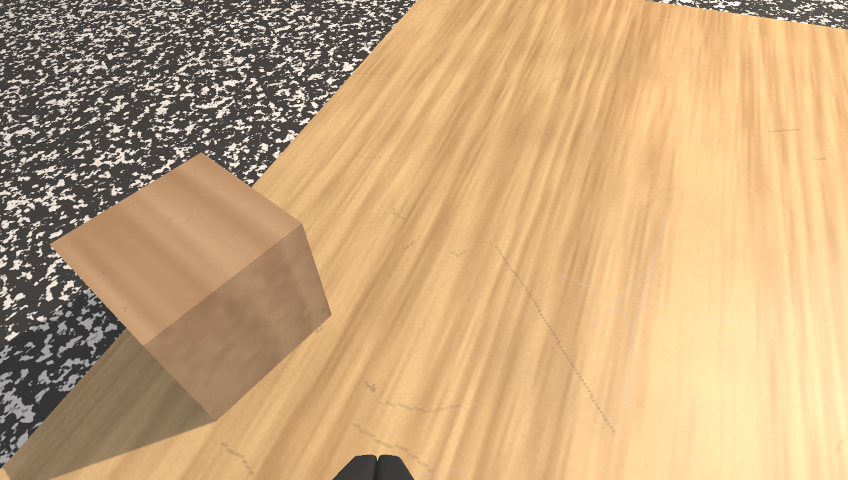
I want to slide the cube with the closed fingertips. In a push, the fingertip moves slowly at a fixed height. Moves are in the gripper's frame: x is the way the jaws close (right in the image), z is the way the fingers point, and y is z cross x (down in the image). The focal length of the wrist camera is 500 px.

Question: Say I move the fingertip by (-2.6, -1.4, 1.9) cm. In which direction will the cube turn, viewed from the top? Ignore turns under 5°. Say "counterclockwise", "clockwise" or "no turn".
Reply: no turn
